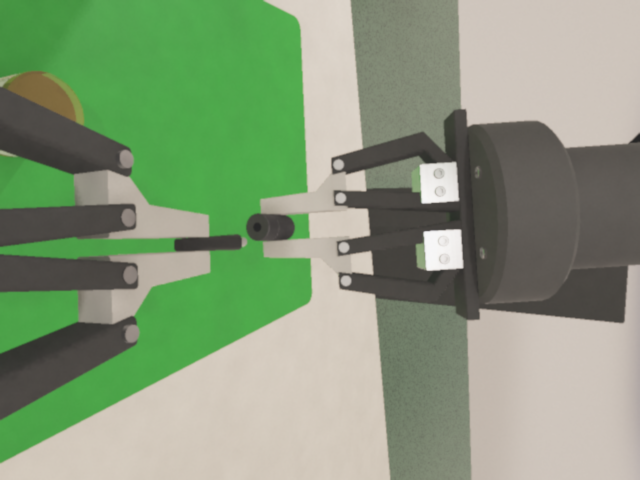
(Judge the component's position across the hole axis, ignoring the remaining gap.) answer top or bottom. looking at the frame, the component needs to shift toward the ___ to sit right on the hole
top
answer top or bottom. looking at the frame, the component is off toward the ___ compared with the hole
bottom
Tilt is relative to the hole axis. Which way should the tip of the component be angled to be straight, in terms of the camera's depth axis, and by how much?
Toward the camera, 10°
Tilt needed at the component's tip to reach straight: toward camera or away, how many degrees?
Toward, 10°
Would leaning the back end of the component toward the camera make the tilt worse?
Yes
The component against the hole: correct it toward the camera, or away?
away
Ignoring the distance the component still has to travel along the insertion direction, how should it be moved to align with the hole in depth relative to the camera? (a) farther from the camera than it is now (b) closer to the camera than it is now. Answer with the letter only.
a
